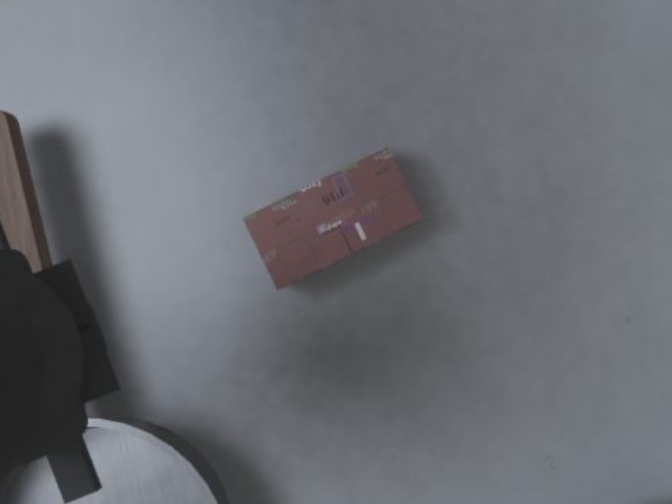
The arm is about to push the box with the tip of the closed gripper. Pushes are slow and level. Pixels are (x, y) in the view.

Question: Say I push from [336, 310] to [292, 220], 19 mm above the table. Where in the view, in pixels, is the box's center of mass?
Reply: [335, 218]

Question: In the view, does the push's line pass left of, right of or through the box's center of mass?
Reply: Left of it

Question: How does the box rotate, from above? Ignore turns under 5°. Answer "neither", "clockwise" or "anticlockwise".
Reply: clockwise
